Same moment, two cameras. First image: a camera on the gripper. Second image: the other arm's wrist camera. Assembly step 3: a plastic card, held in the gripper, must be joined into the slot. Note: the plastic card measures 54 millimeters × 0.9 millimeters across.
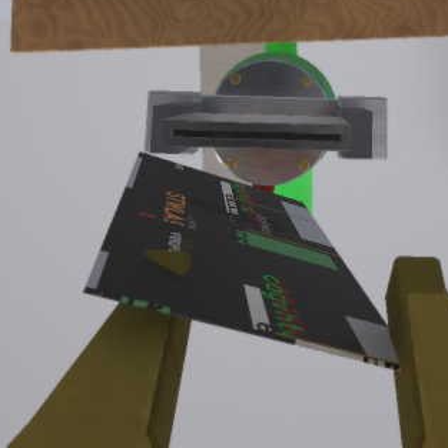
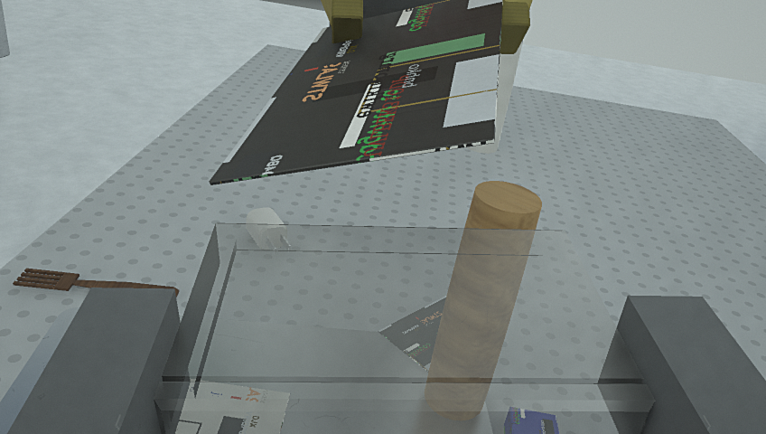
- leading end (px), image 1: (223, 178)
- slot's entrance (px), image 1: (257, 135)
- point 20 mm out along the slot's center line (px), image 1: (251, 142)
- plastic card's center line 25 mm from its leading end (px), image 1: (230, 204)
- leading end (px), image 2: (341, 164)
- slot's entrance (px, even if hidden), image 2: (391, 245)
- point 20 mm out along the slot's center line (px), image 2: (386, 190)
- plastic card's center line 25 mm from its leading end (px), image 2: (368, 102)
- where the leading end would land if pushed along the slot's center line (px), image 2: (340, 181)
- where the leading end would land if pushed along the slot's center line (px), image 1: (226, 175)
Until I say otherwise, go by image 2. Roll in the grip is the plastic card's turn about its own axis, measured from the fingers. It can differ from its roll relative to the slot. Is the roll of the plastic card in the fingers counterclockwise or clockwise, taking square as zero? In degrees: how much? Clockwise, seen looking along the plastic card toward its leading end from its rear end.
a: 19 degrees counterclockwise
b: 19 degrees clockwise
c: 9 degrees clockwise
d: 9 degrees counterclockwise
b
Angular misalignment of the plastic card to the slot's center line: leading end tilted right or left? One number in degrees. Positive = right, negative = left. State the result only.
-13
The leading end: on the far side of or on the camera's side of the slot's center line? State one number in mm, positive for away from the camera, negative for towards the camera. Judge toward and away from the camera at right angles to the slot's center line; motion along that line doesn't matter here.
-13.6
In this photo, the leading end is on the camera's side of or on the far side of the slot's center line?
camera's side
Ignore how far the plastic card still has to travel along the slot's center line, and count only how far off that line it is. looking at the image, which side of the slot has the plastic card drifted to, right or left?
left
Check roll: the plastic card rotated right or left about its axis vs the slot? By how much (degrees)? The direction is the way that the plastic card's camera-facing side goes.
18 degrees left
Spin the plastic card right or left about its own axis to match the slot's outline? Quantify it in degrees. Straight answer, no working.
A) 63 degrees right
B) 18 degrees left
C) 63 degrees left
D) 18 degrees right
D
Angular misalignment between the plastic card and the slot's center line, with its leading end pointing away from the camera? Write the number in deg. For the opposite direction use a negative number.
4
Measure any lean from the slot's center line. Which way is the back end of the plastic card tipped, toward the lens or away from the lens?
Toward the lens
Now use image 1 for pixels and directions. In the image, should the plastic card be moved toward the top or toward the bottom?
Top
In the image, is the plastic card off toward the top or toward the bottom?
Bottom
